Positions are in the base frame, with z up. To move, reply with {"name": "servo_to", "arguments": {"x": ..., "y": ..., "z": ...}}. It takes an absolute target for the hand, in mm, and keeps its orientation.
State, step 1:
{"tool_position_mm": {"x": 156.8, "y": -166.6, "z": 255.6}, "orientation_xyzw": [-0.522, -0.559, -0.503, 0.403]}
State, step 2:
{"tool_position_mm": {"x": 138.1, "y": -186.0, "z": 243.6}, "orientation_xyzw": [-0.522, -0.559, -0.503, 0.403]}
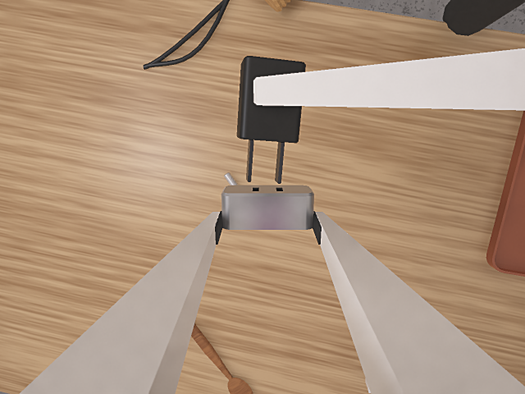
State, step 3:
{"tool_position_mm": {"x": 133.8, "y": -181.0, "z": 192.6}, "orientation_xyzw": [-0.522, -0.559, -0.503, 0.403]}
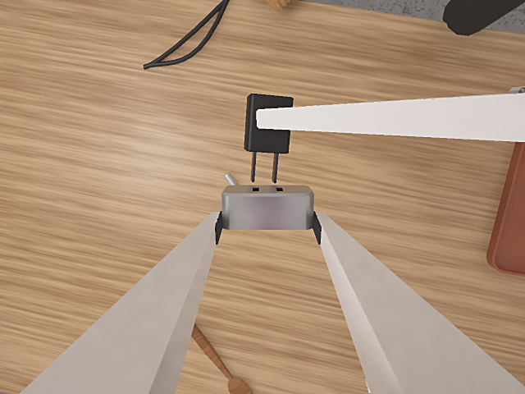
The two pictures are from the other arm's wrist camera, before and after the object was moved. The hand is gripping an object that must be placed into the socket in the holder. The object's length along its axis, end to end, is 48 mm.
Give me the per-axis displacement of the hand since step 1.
{"x": -23.0, "y": -14.4, "z": -63.0}
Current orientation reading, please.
[-0.522, -0.559, -0.503, 0.403]
